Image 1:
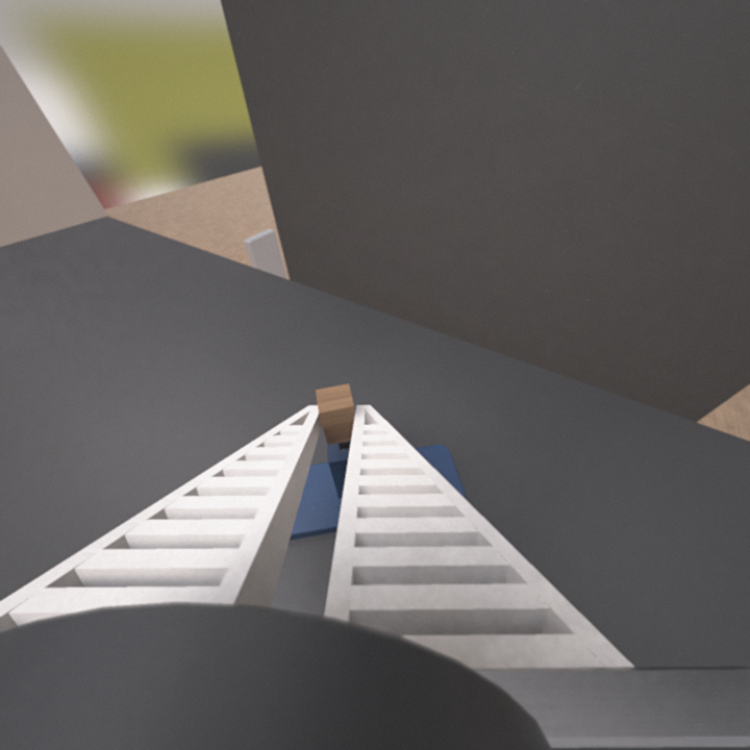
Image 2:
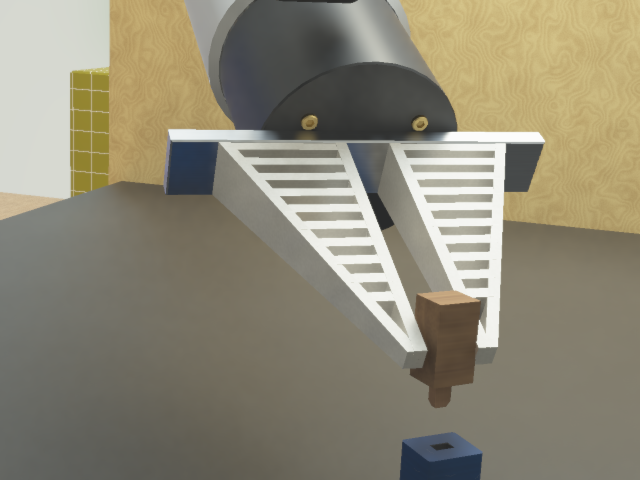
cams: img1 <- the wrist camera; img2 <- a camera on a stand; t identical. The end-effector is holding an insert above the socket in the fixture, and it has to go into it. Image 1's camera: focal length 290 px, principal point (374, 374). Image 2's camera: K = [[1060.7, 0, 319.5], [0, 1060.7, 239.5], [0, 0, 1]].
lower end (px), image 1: (343, 440)
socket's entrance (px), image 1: (344, 445)
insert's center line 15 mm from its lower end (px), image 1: (338, 419)
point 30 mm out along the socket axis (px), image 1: (337, 403)
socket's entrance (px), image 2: (442, 446)
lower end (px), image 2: (438, 406)
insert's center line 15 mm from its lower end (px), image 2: (444, 347)
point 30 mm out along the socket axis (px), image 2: (451, 329)
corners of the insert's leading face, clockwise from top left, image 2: (431, 405), (441, 404), (446, 406), (435, 408)
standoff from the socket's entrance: 9 mm
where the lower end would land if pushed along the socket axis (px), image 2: (435, 441)
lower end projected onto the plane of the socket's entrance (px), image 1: (345, 451)
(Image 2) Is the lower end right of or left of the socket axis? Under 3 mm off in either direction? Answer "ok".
ok
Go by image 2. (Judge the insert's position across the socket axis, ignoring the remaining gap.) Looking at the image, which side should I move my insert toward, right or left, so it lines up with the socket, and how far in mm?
Right, 2 mm
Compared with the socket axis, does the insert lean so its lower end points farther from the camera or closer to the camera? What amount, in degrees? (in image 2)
0.5° closer
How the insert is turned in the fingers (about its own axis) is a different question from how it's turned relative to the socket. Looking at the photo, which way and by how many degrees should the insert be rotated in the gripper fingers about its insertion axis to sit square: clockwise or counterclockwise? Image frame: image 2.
clockwise, 12.6°
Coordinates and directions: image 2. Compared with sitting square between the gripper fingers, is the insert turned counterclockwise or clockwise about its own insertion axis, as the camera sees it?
Counterclockwise
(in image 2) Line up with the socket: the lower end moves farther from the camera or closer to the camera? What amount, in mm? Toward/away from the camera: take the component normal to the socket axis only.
2 mm closer
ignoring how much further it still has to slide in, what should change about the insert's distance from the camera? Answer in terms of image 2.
make it closer
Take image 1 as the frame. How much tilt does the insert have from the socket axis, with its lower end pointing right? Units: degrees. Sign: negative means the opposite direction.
0.8
